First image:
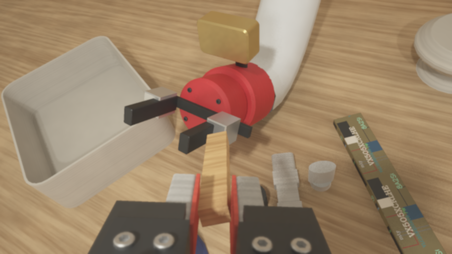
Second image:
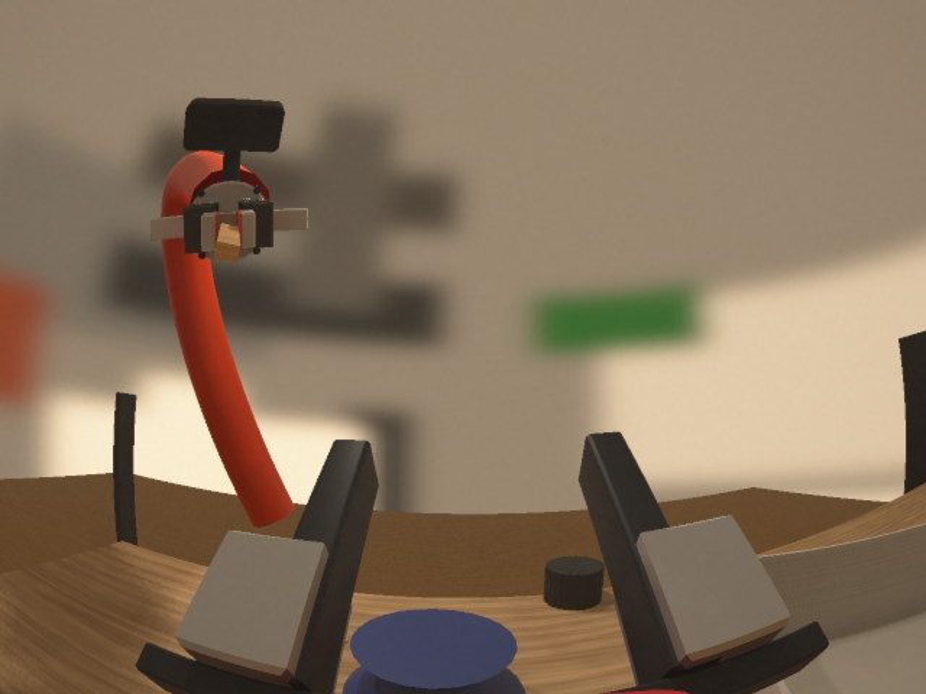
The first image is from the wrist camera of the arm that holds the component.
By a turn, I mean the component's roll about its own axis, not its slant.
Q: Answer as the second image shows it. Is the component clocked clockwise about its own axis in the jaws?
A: Yes
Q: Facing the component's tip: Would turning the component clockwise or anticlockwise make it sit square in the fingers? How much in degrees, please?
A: 16 degrees anticlockwise
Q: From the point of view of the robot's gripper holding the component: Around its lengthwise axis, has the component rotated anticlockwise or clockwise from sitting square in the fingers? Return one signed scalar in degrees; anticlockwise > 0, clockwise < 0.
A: +16
